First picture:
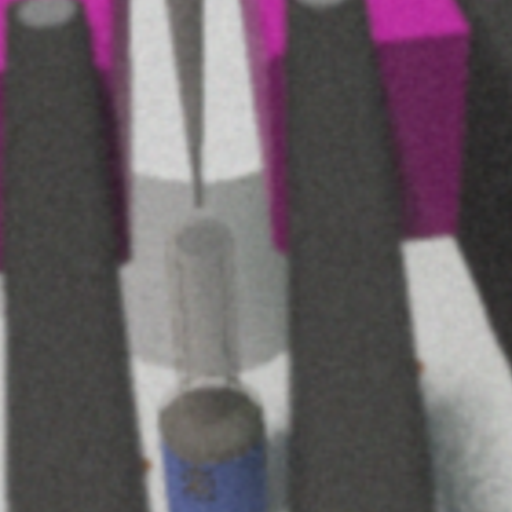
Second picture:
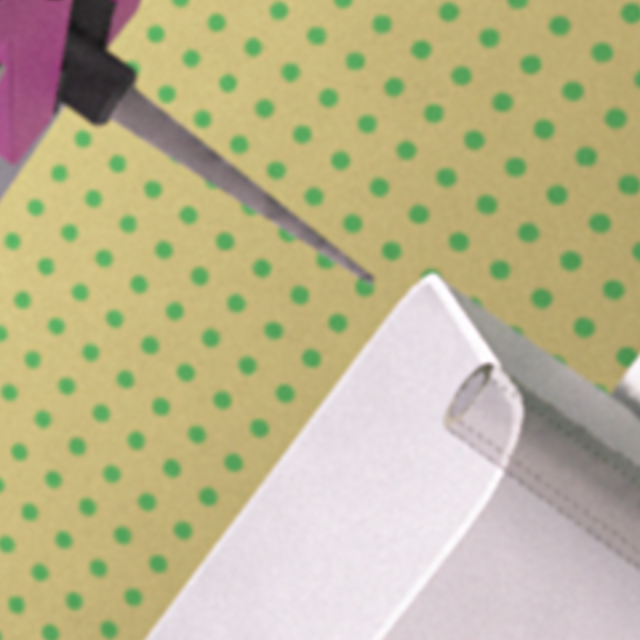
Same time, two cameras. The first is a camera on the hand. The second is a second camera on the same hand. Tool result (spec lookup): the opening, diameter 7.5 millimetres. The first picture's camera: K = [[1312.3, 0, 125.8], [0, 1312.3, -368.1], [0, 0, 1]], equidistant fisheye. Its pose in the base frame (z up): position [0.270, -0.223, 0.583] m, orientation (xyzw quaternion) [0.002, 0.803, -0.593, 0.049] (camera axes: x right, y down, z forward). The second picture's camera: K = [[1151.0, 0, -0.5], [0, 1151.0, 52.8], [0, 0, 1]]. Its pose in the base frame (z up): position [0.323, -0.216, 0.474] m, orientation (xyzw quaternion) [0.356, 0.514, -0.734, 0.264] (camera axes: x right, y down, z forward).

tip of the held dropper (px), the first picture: (199, 206)
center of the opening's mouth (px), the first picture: (198, 240)
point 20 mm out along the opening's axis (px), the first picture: (192, 149)
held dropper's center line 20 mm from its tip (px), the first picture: (191, 101)
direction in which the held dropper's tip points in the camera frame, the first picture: [0.08, 0.95, 0.30]
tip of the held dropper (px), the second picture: (372, 281)
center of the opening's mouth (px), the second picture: (467, 394)
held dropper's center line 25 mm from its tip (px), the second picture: (214, 168)
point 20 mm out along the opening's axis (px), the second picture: (343, 305)
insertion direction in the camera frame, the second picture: [0.79, 0.57, -0.22]
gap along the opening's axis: 21 mm
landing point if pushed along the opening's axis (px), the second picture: (513, 380)
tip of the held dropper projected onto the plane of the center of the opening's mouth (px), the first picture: (205, 300)

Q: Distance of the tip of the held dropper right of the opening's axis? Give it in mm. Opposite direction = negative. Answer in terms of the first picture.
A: 0

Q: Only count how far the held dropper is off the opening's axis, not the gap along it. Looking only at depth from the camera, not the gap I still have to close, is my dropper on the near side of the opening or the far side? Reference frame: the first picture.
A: It's on the near side.
